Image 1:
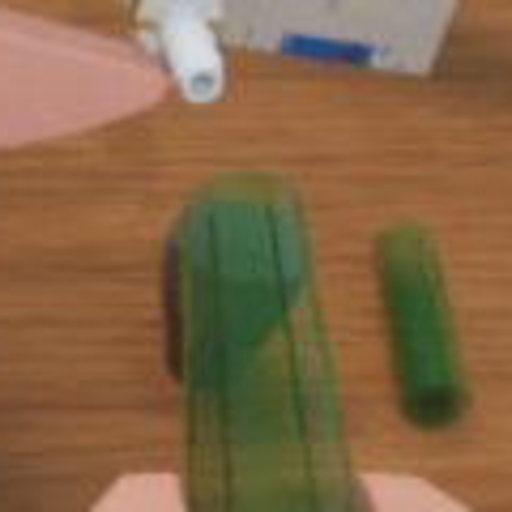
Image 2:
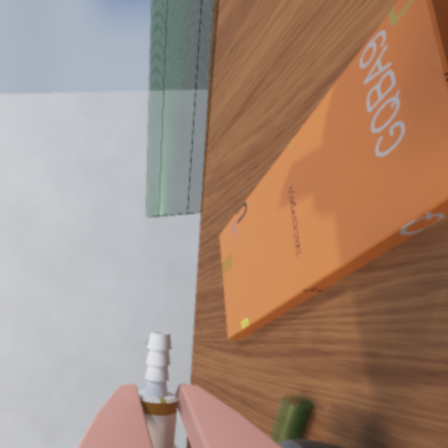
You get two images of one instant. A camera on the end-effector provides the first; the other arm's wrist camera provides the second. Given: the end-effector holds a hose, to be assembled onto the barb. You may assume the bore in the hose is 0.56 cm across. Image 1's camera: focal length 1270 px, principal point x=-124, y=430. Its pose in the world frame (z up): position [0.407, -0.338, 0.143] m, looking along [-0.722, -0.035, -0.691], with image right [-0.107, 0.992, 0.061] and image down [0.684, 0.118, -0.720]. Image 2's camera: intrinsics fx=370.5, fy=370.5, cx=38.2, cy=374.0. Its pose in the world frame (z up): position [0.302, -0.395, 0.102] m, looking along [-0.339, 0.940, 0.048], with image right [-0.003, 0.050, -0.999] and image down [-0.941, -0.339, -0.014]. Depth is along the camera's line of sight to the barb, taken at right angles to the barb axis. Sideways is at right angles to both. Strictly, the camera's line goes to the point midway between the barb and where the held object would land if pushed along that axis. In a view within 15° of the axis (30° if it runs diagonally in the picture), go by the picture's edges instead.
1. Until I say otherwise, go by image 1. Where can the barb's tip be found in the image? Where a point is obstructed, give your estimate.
x=202, y=85
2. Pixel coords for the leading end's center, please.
x=241, y=221
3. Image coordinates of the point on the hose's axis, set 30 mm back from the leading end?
x=262, y=422
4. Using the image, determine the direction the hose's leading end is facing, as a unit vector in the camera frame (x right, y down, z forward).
[0.17, -0.61, 0.77]
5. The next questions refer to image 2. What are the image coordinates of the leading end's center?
x=173, y=214
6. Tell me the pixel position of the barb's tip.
x=160, y=333
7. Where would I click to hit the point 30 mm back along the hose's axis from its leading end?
x=183, y=24
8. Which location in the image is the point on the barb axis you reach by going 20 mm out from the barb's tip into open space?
x=167, y=237
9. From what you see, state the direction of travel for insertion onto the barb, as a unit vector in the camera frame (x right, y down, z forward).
[0.00, 0.97, 0.23]
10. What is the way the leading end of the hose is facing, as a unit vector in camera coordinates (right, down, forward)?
[0.09, 0.91, 0.40]
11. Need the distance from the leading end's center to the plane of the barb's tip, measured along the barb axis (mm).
24.2 mm
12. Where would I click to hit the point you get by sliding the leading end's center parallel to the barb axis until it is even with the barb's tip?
x=163, y=333
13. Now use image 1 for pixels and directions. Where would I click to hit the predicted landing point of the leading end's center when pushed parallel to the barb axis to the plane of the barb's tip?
x=192, y=88
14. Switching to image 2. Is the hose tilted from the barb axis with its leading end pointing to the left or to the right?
Right
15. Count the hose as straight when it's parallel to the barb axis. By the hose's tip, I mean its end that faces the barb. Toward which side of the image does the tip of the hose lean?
Right
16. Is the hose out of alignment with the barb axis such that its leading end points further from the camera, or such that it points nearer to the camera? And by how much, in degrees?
Further, 11.2°
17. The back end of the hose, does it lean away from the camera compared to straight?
No
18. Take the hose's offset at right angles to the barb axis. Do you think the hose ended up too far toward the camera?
Yes
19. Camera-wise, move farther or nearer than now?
Farther
